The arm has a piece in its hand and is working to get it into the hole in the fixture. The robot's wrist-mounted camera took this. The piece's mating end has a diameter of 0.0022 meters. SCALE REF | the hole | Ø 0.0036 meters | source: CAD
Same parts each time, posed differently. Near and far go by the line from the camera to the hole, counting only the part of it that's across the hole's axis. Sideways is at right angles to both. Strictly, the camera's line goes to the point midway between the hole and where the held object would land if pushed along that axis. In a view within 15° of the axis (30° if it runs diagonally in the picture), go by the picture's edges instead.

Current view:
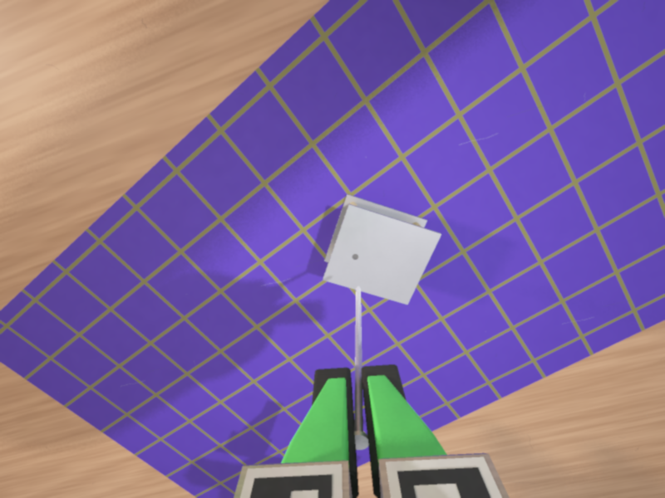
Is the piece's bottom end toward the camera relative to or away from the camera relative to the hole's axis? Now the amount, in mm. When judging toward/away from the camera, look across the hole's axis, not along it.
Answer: away, 3 mm

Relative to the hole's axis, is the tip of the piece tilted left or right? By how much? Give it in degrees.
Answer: right, 4 degrees

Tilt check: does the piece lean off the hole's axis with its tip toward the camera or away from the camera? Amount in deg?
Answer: away, 2 degrees

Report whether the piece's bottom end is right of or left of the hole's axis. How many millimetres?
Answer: left, 1 mm

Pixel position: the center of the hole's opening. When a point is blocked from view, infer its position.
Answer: (355, 256)

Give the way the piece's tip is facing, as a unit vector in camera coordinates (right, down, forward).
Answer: [0.08, -0.34, 0.94]

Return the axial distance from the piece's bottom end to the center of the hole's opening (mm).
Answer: 28 mm

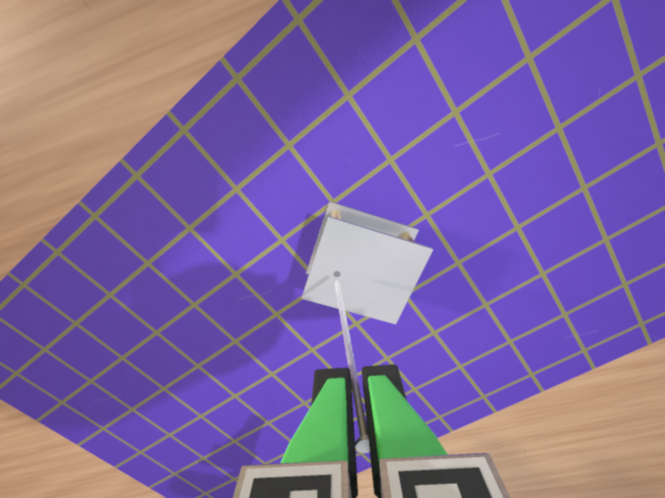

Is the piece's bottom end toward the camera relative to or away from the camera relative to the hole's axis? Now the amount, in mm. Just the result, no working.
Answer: toward, 1 mm

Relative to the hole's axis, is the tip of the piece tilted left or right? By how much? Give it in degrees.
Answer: left, 5 degrees

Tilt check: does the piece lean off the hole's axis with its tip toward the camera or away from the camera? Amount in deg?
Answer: 0 degrees

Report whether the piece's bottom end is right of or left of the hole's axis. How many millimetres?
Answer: 0 mm

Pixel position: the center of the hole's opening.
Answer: (336, 274)

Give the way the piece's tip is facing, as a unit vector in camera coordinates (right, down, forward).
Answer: [-0.07, -0.40, 0.91]

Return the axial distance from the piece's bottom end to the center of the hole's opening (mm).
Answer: 8 mm

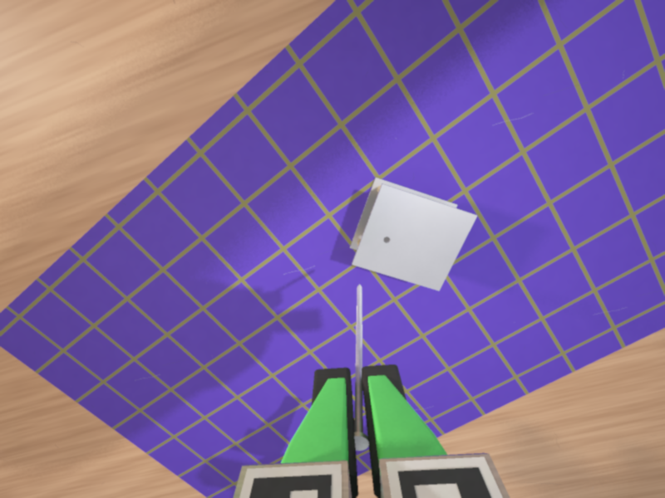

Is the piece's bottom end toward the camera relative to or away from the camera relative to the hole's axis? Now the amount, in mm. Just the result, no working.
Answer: away, 8 mm

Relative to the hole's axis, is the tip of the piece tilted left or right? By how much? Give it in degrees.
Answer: right, 4 degrees

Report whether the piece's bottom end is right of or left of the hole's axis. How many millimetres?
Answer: left, 20 mm

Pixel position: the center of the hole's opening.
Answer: (386, 239)

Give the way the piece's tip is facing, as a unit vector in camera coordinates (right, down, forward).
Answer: [0.09, -0.36, 0.93]

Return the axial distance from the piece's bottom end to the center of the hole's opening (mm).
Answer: 25 mm

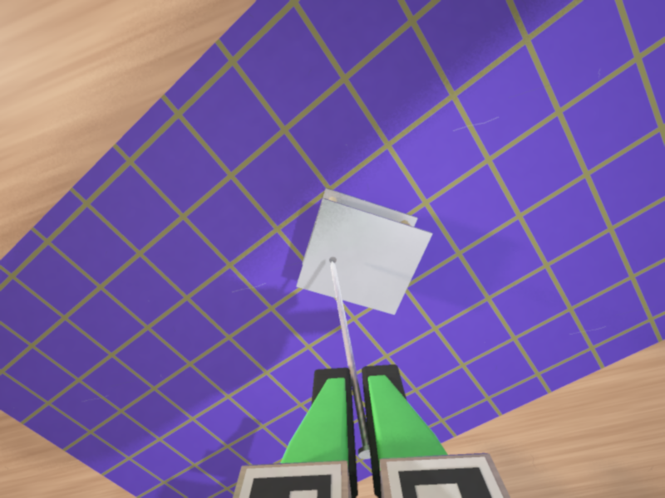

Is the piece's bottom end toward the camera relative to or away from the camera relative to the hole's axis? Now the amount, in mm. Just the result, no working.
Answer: toward, 3 mm

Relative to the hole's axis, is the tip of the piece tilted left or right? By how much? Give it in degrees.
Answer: left, 7 degrees

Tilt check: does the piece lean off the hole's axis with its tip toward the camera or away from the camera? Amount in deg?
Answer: toward, 12 degrees

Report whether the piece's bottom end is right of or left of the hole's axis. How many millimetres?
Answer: 0 mm

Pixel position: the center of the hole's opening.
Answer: (332, 260)

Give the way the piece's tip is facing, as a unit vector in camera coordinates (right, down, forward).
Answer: [-0.11, -0.55, 0.83]

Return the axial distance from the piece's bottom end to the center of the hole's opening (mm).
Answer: 8 mm

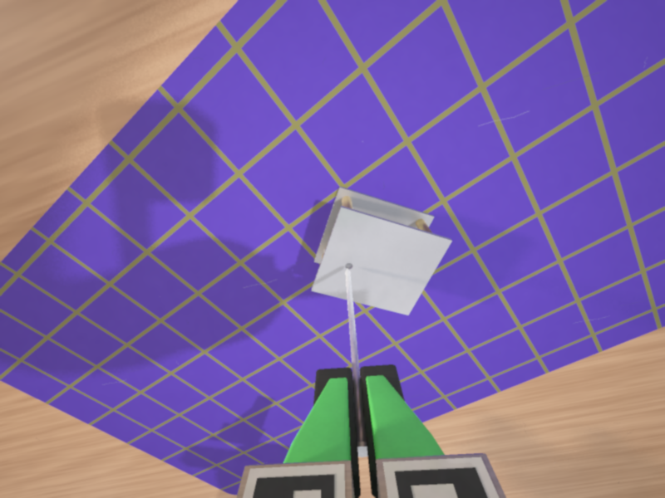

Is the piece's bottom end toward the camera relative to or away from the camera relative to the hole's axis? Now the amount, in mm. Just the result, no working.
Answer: toward, 1 mm

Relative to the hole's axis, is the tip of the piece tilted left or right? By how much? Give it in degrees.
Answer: 0 degrees

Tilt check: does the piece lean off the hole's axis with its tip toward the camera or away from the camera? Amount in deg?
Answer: 0 degrees

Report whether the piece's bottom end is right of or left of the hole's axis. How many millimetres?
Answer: left, 1 mm

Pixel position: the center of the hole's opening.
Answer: (349, 266)

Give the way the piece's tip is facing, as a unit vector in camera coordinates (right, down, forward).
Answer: [0.00, -0.49, 0.87]

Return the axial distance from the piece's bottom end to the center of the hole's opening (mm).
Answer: 3 mm

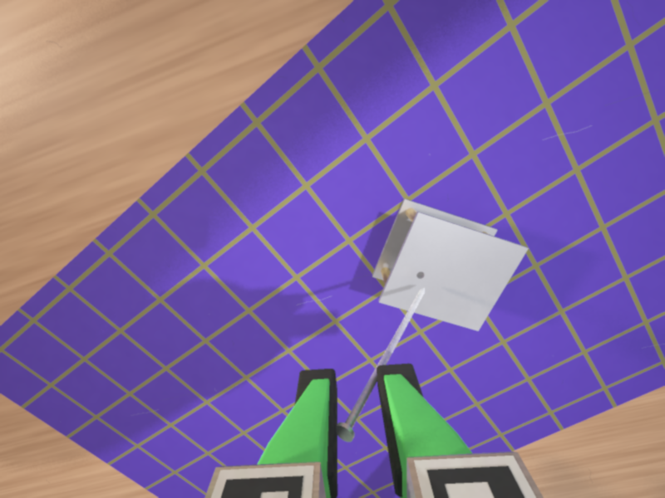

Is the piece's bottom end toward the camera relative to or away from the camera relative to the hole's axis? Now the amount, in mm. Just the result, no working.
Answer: away, 3 mm

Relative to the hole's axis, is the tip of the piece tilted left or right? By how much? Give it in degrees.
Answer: right, 25 degrees

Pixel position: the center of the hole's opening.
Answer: (420, 275)

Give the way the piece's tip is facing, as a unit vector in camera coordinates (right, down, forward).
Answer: [0.49, -0.34, 0.80]

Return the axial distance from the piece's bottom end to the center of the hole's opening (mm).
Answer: 5 mm

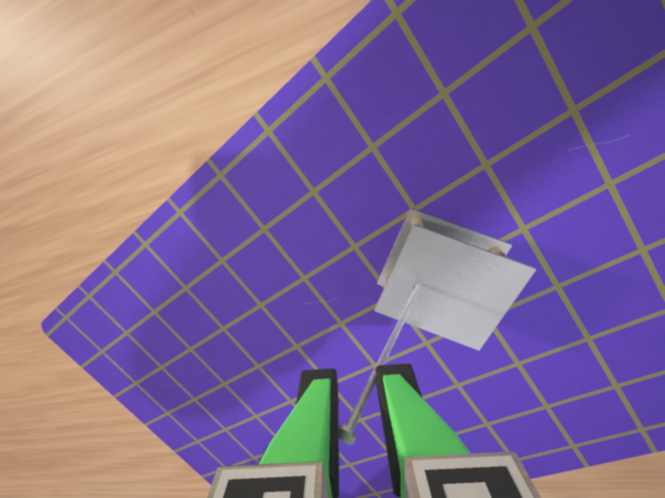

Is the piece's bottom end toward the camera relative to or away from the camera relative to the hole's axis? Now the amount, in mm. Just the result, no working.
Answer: toward, 2 mm

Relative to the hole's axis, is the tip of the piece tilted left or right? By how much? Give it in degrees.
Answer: right, 17 degrees

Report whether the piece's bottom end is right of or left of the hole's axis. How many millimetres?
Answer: right, 2 mm

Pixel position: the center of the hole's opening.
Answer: (416, 288)

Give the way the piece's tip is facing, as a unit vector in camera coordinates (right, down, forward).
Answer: [0.46, -0.37, 0.80]

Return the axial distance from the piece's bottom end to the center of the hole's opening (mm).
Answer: 0 mm

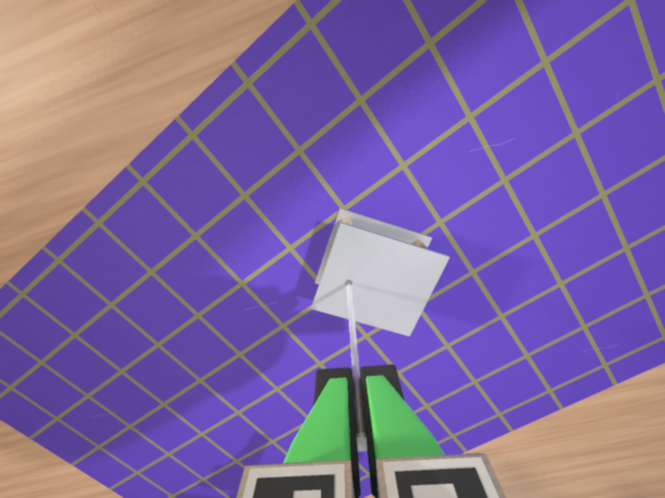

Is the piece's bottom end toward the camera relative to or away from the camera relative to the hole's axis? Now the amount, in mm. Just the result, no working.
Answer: 0 mm

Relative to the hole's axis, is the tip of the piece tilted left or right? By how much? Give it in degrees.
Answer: 0 degrees

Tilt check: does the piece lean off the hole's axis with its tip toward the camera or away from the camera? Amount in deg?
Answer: 0 degrees

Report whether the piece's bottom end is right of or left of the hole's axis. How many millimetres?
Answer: 0 mm

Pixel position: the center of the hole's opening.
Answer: (348, 282)

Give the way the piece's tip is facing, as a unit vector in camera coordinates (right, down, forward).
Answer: [0.01, -0.36, 0.93]

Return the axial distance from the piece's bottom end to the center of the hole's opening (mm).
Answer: 1 mm
